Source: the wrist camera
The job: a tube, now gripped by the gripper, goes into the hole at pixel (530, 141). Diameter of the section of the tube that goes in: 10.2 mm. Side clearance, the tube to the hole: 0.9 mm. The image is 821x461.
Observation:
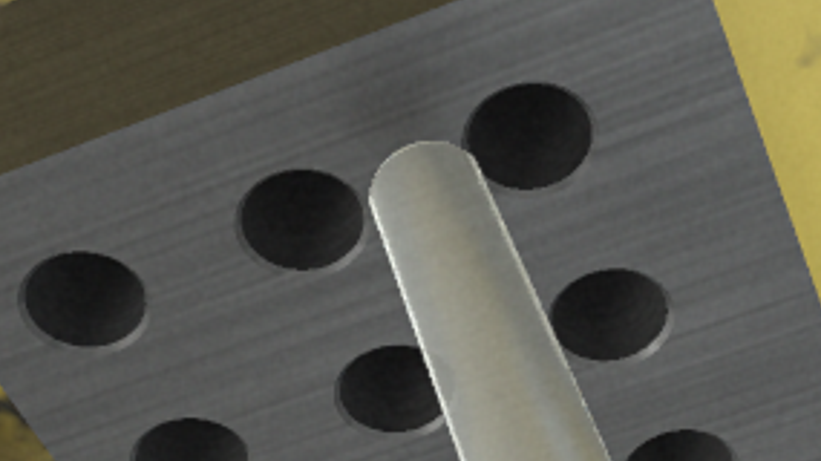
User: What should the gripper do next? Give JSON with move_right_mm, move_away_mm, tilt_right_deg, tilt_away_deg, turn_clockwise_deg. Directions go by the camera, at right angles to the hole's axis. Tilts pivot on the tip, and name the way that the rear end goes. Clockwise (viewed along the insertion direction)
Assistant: {"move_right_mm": 10.4, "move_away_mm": 3.8, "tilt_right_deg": -11, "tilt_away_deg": -7, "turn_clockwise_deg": 0}
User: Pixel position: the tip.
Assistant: (422, 181)
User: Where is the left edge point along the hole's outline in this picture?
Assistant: (468, 149)
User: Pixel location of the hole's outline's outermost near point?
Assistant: (524, 87)
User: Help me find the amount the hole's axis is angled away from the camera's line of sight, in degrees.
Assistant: 33°
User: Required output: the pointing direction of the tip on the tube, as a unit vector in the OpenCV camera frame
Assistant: [-0.25, -0.57, 0.78]
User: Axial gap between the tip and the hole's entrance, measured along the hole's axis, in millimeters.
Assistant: 9.8 mm
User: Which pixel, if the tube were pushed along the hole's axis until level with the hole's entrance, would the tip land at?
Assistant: (417, 123)
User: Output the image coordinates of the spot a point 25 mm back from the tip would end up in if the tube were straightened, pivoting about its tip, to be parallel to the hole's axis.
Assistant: (438, 367)
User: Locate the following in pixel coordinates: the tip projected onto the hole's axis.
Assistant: (541, 200)
